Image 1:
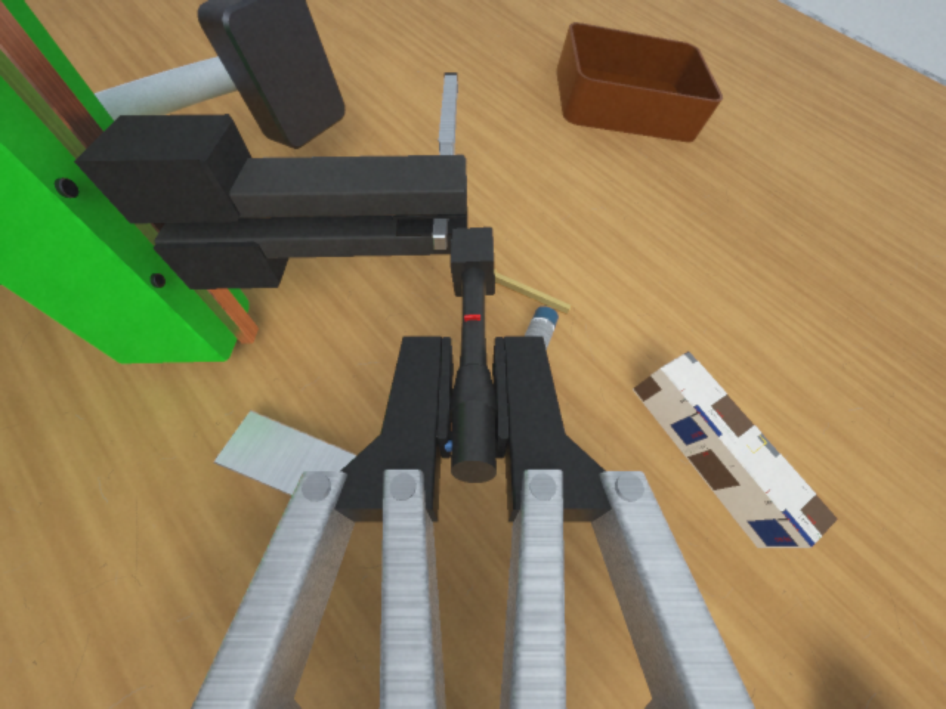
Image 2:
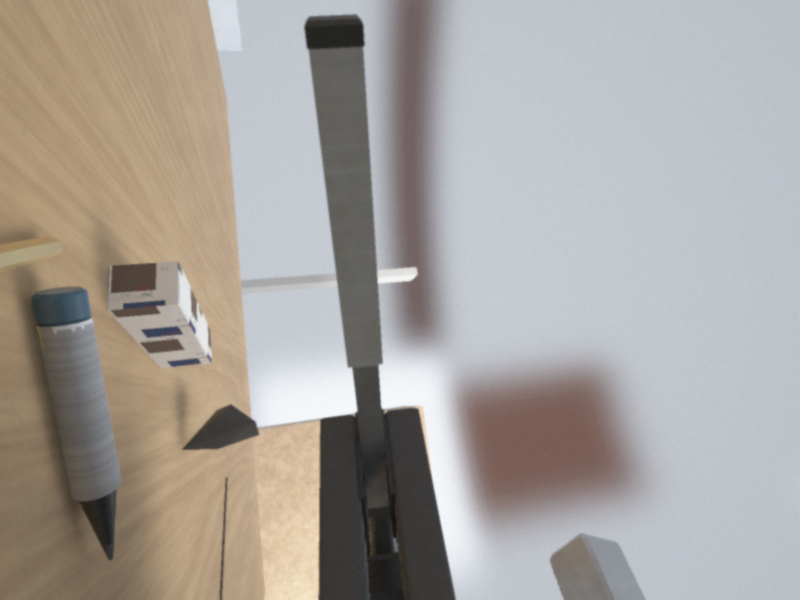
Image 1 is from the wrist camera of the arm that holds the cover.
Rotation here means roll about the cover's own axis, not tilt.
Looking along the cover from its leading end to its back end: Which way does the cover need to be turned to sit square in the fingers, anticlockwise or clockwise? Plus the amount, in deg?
4° anticlockwise
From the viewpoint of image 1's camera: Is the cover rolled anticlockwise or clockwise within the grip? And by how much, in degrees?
4° anticlockwise
